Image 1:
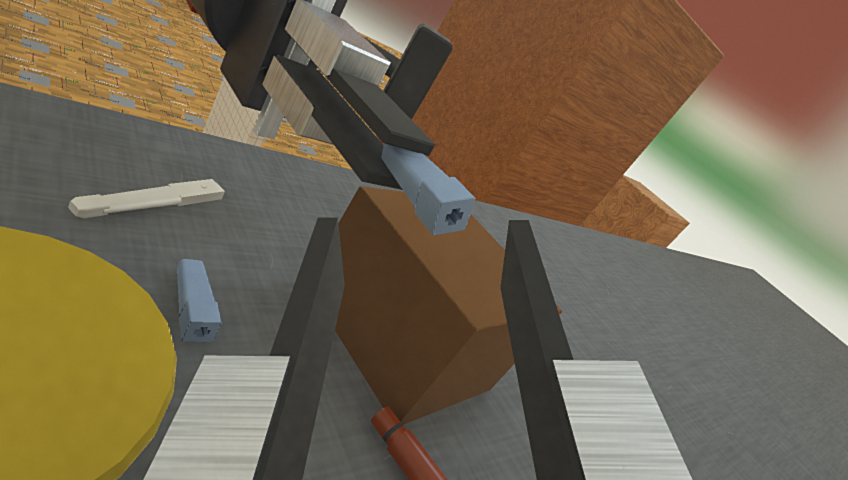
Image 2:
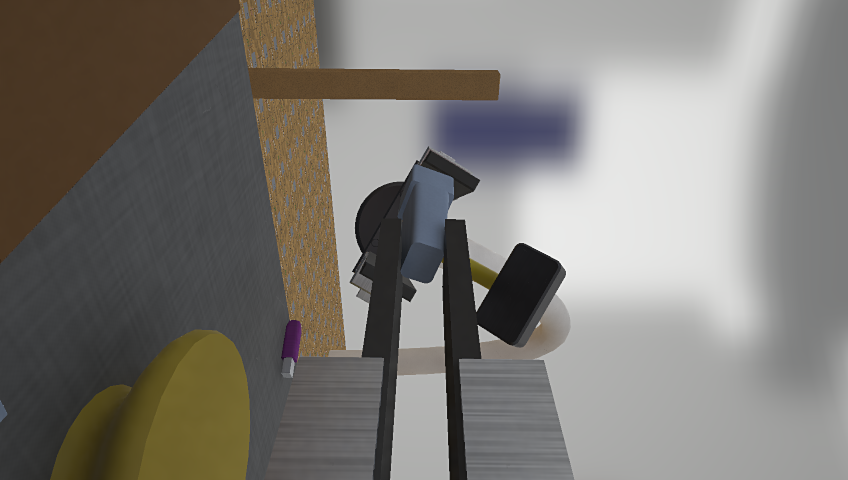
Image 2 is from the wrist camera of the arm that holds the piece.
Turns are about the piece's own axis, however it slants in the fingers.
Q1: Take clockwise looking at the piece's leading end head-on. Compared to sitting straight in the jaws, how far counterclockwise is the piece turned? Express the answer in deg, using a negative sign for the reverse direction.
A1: 20
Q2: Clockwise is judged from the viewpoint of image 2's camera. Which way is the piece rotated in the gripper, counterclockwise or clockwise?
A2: Clockwise
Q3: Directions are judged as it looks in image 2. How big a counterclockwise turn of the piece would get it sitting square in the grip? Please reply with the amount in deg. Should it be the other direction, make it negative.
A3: 20
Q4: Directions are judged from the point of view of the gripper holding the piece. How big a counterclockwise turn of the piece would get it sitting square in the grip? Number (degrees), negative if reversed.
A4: 20
